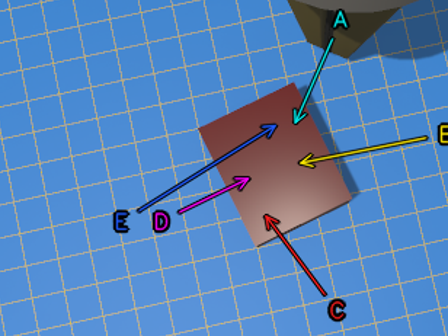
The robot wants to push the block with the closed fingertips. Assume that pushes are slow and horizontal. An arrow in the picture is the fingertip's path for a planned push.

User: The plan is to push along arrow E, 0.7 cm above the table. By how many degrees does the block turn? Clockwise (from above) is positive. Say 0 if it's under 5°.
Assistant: 49
